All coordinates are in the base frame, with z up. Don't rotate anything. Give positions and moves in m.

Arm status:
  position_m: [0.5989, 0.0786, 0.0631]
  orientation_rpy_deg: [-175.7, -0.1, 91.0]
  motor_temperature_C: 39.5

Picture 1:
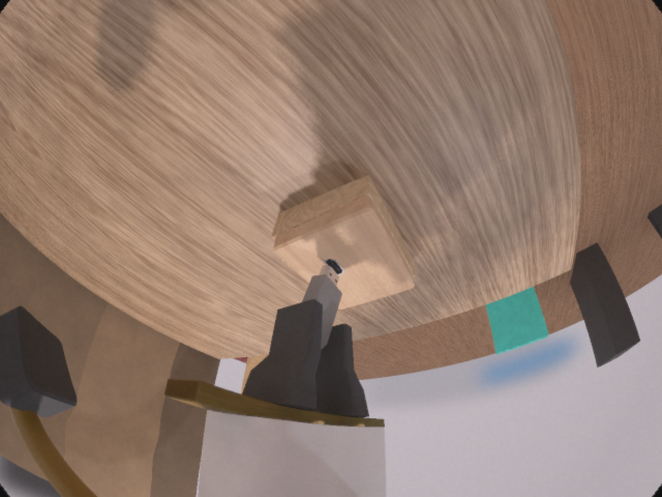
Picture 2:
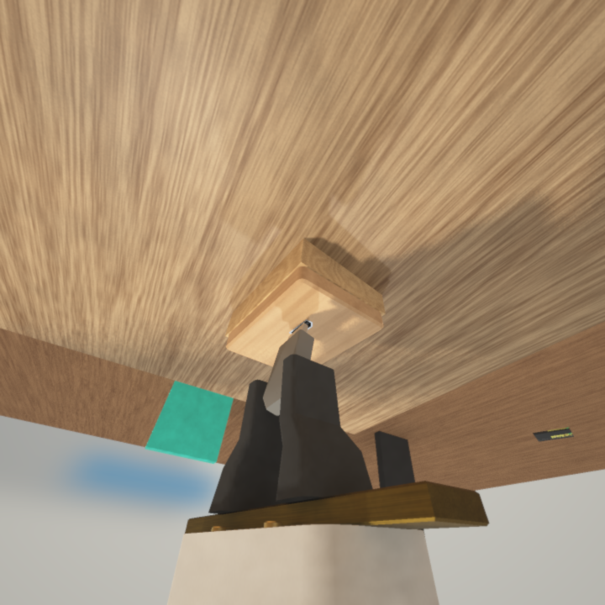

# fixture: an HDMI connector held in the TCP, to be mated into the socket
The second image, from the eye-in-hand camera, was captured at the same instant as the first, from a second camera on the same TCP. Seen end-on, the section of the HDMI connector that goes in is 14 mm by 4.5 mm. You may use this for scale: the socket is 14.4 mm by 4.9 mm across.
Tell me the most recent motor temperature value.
39.5 C
